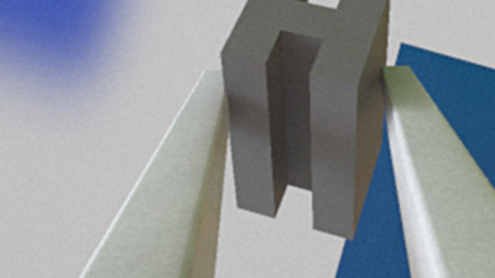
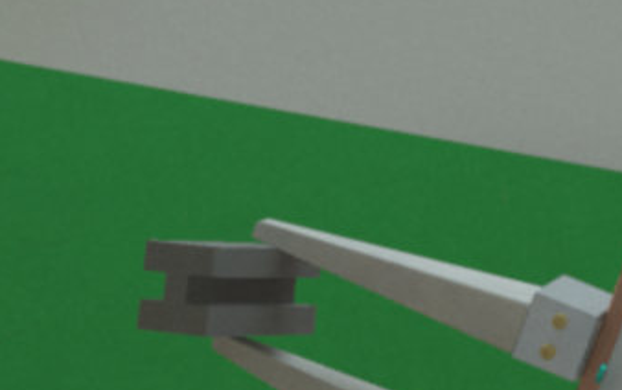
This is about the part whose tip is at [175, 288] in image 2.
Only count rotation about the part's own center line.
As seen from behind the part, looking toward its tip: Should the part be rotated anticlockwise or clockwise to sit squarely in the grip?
anticlockwise
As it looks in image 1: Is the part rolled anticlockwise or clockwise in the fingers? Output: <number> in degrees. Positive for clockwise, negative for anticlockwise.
18.8
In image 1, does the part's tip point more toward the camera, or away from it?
away
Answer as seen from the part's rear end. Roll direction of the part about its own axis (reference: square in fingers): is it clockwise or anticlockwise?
clockwise
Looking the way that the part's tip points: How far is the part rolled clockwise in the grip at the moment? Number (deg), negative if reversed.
18.8
